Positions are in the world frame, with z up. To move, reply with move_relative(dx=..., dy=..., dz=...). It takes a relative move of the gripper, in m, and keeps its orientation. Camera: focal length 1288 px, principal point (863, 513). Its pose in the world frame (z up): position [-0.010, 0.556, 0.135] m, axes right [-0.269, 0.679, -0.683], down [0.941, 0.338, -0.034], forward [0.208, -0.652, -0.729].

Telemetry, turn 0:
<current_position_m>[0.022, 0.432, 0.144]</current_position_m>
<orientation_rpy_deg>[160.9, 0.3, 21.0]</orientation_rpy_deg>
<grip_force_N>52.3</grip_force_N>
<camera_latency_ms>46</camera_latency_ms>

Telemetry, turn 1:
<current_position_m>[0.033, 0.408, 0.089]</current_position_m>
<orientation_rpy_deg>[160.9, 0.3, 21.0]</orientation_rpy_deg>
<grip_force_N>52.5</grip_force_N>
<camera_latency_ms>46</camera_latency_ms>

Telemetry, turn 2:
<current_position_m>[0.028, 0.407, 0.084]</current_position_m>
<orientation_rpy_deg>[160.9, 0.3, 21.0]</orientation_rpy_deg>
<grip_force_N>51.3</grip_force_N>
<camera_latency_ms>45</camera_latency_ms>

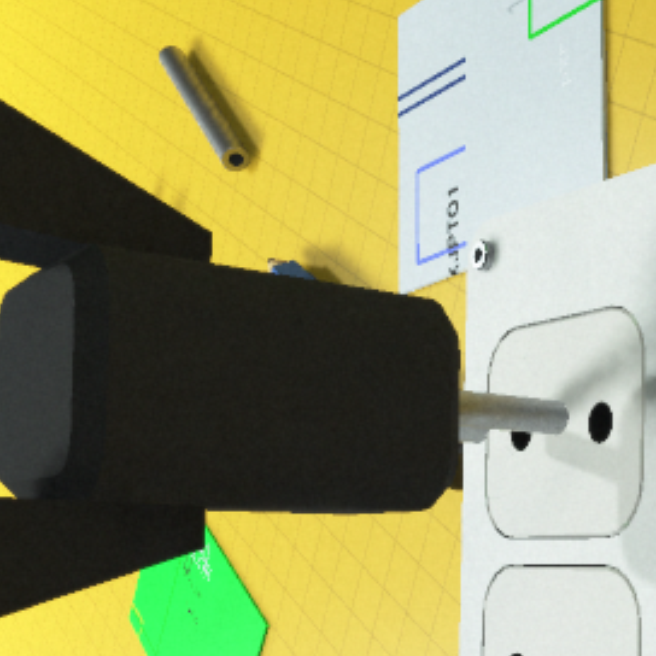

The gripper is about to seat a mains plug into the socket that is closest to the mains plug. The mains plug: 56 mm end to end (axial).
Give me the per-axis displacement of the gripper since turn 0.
[0.006, -0.025, -0.060]

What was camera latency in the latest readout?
45 ms
